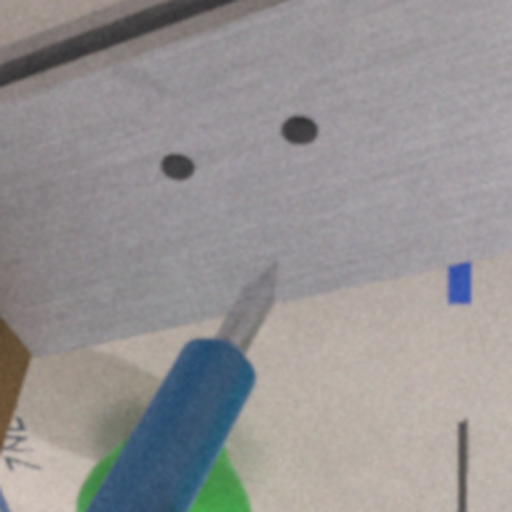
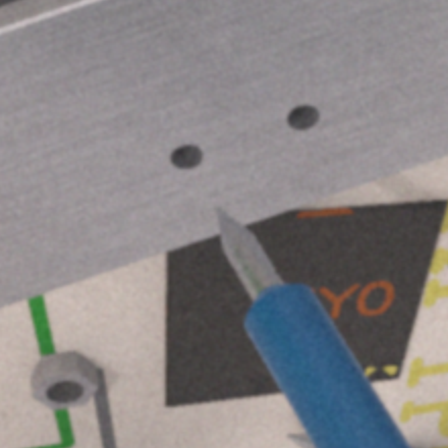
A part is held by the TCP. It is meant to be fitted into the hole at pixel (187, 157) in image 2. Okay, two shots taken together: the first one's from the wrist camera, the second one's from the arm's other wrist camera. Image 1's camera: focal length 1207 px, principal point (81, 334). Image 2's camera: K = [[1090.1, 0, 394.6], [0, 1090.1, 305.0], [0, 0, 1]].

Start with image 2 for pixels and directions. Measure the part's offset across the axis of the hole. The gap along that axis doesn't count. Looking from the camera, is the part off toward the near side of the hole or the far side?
Near side

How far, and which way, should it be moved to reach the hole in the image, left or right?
2 mm left

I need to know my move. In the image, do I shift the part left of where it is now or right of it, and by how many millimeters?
Left of it, 2 mm

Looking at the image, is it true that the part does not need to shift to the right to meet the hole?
Yes

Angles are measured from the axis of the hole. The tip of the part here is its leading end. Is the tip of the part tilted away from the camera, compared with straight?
No

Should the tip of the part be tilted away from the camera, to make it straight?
Yes

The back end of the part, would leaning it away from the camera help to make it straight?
No

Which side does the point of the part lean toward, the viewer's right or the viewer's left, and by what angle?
The viewer's left, 15°
